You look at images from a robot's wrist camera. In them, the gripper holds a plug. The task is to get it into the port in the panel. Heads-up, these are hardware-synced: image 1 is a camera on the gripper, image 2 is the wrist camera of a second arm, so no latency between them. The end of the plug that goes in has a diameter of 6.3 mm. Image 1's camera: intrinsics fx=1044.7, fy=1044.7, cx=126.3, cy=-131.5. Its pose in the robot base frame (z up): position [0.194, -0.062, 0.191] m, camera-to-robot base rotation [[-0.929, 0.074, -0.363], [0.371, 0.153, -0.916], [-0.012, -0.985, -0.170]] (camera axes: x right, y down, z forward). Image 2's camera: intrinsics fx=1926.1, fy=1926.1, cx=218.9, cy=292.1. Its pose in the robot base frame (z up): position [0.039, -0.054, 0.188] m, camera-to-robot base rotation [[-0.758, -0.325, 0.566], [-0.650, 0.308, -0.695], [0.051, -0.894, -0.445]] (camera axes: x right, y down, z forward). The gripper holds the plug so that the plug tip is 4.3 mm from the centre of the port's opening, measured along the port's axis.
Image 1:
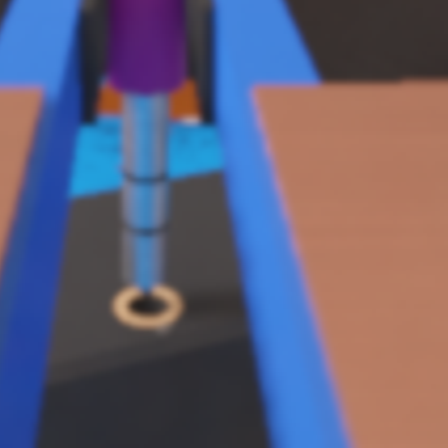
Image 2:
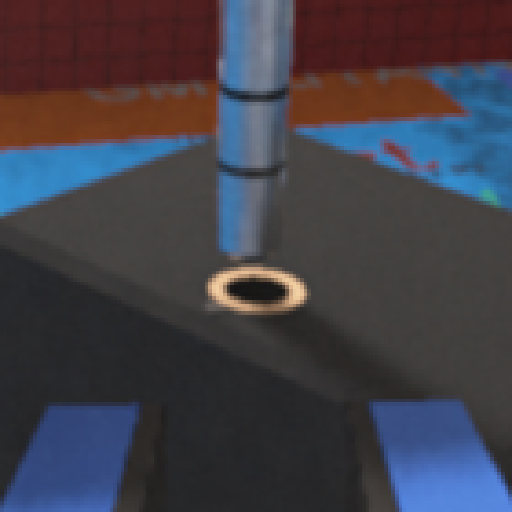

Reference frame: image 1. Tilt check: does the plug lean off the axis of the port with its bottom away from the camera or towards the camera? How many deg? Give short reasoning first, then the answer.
If it were straight, the plug would be seen about 59° from end-on
It's seen about 57° from end-on
Its tail end leans 59 - 57 = 2° towards the camera, so its bottom points away from the camera
Final answer: 2° away
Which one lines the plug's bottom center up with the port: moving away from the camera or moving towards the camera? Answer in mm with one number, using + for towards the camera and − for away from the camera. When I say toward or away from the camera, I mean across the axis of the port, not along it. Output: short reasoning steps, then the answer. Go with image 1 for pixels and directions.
Image 1: bottom at (145, 281), port at (148, 305)
Image 2: bottom at (248, 250), port at (257, 290)
Let g be the gap along the axis, d the offset away from image 1's camera, and s the offset to the right in image 1
s ≈ -0.3 mm
In image 1 it looks 3.1 mm out along the axis: 0.84 g + 0.54 d = 3.1
In image 2 it looks -1.1 mm across the axis (right is positive): 0.87 d + 0.49 s = -1.1
Solving: g = 4.4 mm, d = -1.1 mm
Final answer: -1.1
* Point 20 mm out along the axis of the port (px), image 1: (146, 173)
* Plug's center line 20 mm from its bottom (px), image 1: (145, 149)
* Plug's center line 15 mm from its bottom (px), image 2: (253, 105)
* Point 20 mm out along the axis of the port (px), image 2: (270, 96)
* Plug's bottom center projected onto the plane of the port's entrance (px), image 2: (245, 290)
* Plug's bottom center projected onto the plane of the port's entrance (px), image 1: (145, 310)
